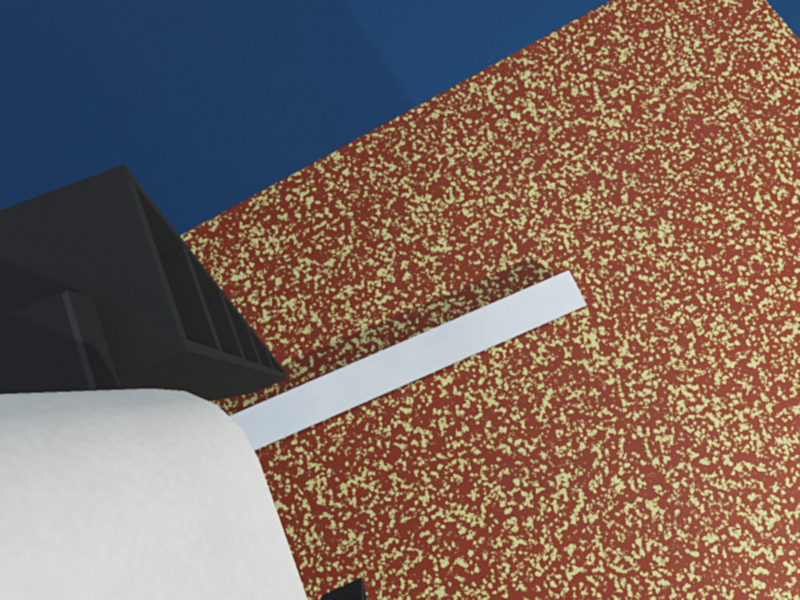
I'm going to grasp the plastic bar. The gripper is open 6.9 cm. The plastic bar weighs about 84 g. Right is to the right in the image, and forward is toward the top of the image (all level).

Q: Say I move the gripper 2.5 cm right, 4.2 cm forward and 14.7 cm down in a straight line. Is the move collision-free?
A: No.
